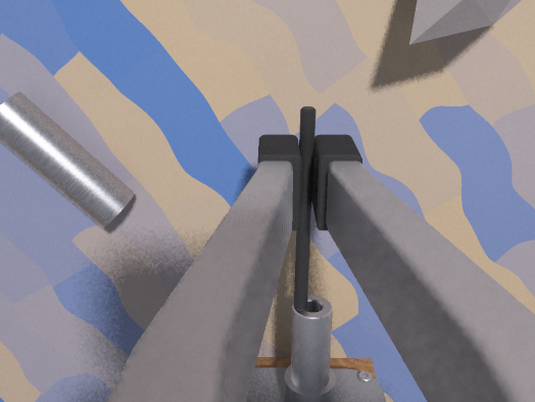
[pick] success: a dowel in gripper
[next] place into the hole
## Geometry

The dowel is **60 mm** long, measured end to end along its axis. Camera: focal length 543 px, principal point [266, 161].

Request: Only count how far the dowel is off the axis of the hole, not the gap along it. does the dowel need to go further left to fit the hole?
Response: no
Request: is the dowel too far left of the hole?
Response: yes
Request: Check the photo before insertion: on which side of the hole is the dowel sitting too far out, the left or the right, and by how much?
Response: The left, 3.4 mm
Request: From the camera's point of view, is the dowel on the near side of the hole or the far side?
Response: The near side.
